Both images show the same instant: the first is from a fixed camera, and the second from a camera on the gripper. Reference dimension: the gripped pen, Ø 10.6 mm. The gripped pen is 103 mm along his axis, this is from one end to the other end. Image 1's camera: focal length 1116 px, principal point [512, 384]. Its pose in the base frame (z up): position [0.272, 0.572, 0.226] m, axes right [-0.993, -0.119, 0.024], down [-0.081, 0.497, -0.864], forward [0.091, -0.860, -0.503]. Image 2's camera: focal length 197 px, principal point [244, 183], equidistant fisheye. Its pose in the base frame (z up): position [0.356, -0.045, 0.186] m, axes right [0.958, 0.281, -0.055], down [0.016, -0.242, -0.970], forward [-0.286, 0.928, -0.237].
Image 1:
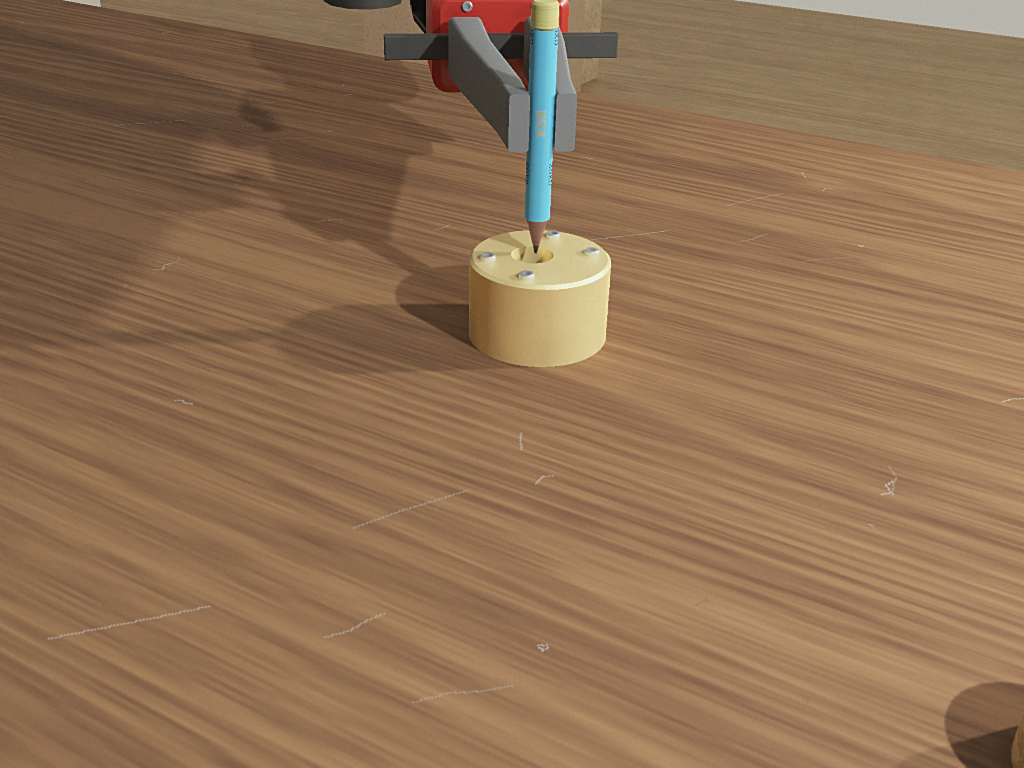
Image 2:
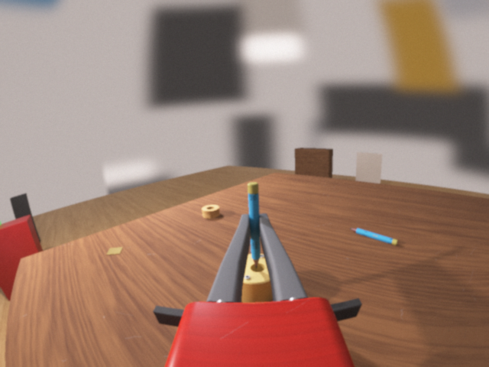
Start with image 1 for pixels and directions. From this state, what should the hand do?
It's lined up and straight, so guide it straight in.
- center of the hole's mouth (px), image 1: [532, 254]
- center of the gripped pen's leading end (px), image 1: [535, 253]
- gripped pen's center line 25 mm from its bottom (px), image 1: [537, 197]
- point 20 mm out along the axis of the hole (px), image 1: [534, 210]
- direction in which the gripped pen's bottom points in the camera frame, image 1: [-0.03, 0.86, 0.50]
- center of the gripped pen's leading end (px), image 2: [256, 268]
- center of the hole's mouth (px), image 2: [257, 267]
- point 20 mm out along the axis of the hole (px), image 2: [257, 254]
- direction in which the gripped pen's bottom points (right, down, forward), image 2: [0.06, 0.97, 0.24]
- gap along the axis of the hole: 0.2 mm
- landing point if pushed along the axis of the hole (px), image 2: [256, 268]
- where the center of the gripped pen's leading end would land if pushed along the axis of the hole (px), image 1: [535, 253]

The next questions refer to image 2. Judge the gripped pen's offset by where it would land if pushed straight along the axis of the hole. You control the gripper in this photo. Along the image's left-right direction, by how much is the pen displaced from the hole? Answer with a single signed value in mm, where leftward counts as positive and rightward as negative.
+1.6 mm

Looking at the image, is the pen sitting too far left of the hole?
Yes
